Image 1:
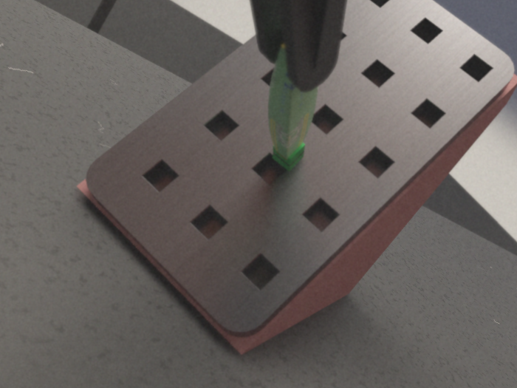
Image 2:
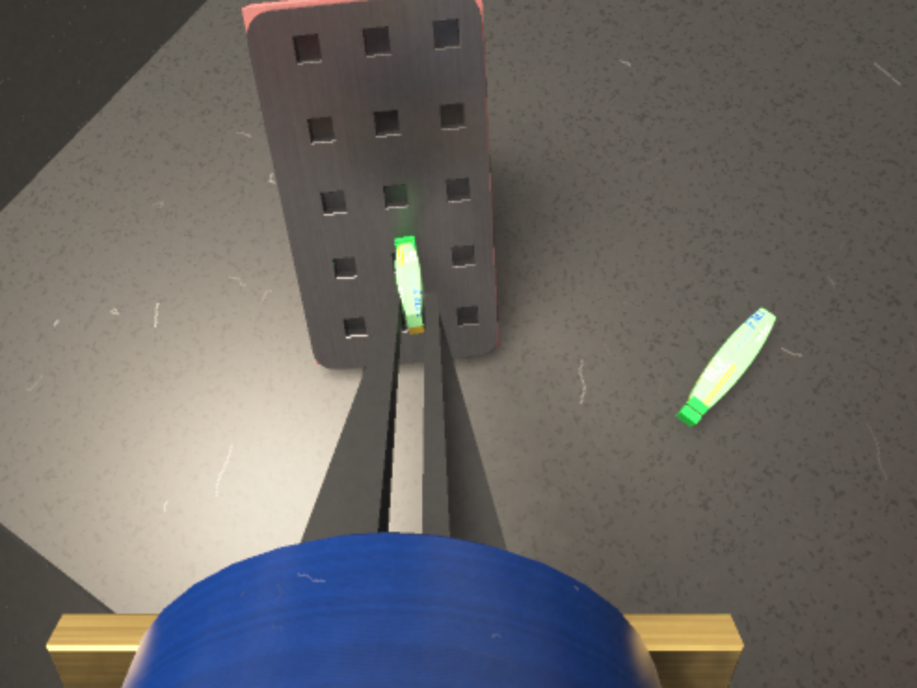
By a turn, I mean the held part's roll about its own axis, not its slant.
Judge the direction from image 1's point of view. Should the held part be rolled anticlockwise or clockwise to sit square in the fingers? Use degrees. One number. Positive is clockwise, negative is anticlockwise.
9

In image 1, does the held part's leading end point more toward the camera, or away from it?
Away

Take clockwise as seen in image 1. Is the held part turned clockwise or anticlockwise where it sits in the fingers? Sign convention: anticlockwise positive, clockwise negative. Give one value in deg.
9
